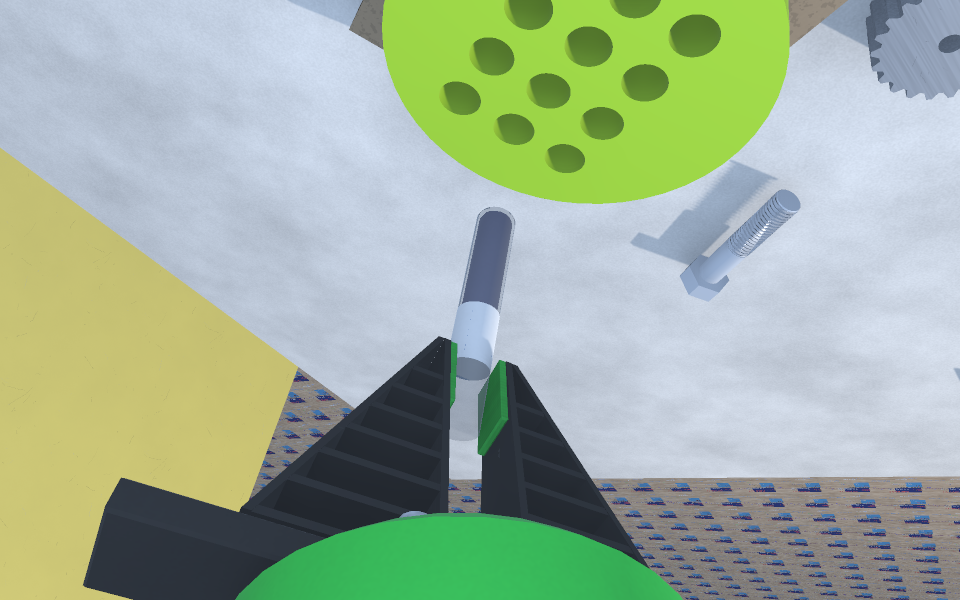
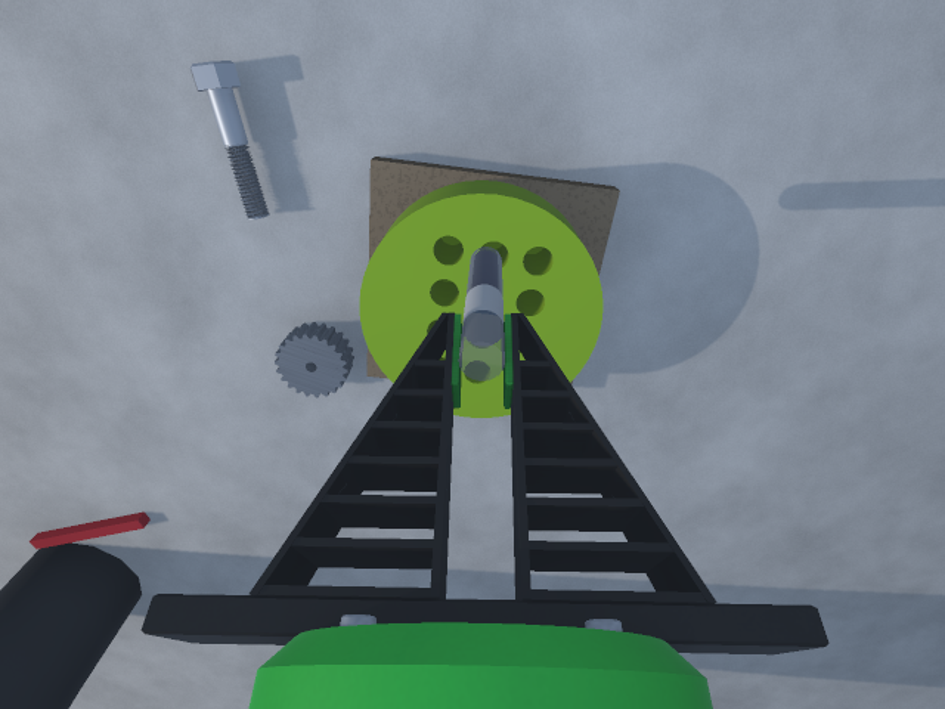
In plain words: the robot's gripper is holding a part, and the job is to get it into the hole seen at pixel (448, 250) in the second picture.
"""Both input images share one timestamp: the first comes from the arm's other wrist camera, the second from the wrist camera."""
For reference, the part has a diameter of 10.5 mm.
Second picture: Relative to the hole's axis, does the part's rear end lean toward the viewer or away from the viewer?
away
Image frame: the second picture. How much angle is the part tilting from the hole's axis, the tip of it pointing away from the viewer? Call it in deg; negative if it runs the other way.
-3
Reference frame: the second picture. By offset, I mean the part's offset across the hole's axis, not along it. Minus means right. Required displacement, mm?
14 mm
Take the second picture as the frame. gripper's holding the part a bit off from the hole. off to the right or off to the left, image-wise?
to the right
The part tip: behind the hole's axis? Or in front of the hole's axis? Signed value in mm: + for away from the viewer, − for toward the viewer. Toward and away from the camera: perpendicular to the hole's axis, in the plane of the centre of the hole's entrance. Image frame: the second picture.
-6
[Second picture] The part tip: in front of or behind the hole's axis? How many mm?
6 mm in front
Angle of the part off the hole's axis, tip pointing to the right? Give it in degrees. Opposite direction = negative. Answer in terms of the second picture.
1
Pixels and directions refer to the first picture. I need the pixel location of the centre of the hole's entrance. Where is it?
(564, 158)
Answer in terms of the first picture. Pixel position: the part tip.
(496, 218)
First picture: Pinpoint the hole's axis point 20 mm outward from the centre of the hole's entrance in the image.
(555, 211)
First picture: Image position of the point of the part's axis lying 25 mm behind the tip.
(482, 292)
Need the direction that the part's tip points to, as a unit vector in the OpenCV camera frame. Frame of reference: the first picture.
[0.16, -0.81, 0.57]
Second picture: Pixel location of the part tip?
(486, 260)
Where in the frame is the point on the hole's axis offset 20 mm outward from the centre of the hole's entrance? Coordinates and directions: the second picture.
(444, 267)
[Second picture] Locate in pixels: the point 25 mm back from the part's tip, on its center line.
(484, 292)
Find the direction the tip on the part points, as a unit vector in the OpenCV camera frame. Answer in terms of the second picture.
[0.04, -0.52, 0.85]
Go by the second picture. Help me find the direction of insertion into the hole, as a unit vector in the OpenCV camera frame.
[0.02, -0.47, 0.88]
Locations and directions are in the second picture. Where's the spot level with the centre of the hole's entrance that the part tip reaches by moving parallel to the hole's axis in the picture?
(485, 239)
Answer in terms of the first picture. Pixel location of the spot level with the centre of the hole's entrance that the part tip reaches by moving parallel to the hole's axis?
(513, 148)
